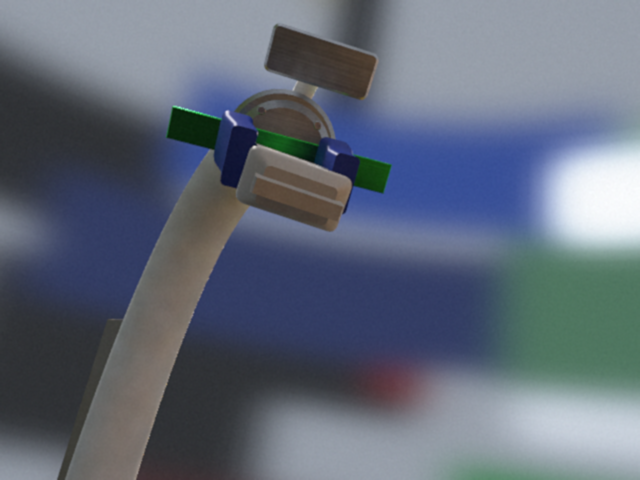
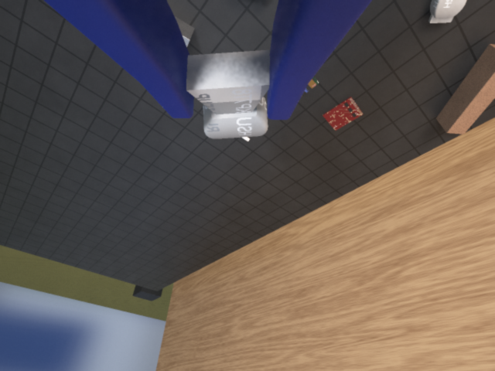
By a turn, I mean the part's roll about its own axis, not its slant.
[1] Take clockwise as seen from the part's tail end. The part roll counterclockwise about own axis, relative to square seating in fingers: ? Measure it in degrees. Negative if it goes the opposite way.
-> 5
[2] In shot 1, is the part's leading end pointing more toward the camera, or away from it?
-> toward
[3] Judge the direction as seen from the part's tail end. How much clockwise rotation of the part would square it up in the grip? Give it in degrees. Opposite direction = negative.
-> 5
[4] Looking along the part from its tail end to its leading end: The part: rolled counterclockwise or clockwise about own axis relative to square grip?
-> counterclockwise
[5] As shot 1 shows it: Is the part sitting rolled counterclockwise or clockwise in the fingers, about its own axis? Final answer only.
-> clockwise
